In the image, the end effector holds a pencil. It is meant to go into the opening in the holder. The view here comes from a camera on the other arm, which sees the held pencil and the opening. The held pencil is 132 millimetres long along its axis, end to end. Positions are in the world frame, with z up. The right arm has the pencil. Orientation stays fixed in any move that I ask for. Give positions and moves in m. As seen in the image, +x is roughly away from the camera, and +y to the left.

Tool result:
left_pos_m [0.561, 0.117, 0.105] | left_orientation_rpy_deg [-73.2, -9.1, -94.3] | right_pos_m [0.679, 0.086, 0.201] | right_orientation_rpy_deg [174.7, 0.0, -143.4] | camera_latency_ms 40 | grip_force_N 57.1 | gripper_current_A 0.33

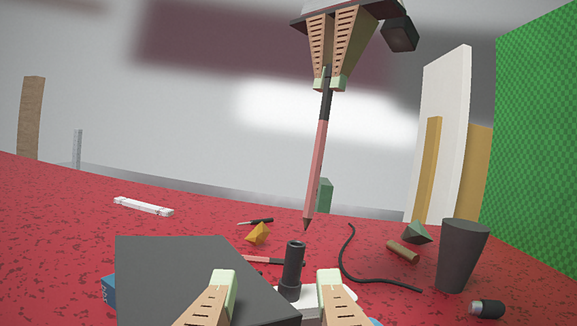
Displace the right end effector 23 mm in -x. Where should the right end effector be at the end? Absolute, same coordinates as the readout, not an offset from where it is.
[0.656, 0.086, 0.201]
